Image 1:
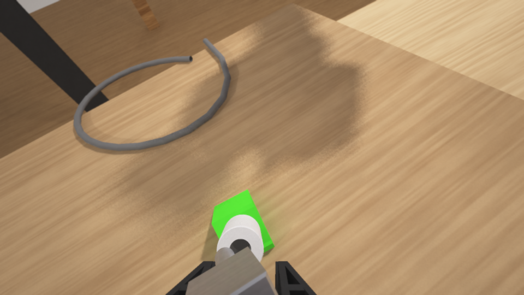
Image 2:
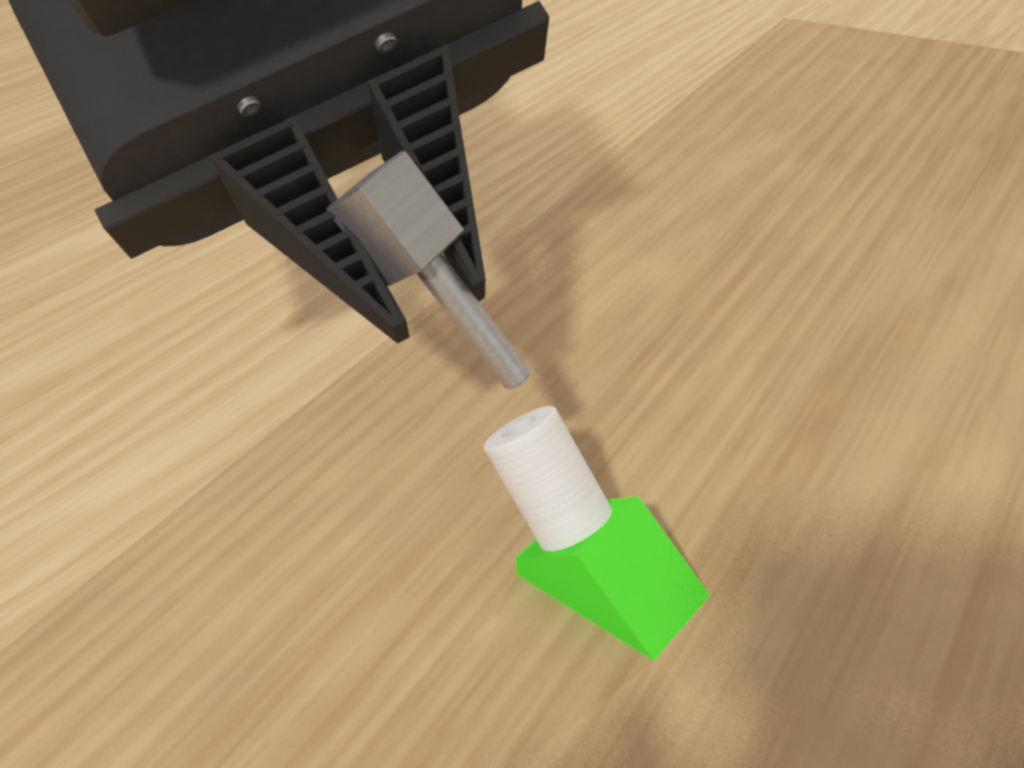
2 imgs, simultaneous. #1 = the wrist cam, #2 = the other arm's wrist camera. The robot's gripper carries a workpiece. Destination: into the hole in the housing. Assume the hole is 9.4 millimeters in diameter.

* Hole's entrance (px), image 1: (240, 250)
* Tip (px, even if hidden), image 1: (224, 257)
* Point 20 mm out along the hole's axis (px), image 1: (238, 268)
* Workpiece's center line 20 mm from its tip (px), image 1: (228, 272)
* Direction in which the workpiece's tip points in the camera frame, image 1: [-0.20, 0.18, 0.96]
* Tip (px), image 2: (519, 381)
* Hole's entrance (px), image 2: (518, 426)
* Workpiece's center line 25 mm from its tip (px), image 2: (456, 300)
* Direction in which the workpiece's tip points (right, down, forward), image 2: [0.58, 0.76, 0.29]
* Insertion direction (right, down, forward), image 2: [0.49, 0.85, 0.19]
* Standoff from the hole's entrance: 9.6 mm
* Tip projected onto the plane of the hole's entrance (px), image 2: (538, 415)
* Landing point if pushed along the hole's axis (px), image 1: (226, 249)
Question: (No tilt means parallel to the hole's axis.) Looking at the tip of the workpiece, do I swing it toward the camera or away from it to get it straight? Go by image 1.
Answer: Toward
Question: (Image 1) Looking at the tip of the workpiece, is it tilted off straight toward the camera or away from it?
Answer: Away
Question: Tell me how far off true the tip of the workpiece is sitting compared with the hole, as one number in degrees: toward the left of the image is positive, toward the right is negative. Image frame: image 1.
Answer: 7°
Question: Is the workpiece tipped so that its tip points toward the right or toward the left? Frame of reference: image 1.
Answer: Its tip points toward the left.
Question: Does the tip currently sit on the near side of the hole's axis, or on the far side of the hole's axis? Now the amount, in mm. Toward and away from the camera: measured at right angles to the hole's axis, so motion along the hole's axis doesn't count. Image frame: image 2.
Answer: 0.5 mm to the far side
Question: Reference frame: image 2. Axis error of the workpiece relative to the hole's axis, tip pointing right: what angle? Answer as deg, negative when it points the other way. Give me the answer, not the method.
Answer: 8
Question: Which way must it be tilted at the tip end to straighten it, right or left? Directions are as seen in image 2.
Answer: left
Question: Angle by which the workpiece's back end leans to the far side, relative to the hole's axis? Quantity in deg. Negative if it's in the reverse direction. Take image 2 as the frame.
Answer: -6
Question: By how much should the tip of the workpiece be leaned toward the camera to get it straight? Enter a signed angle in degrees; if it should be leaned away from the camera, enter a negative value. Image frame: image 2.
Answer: 6°
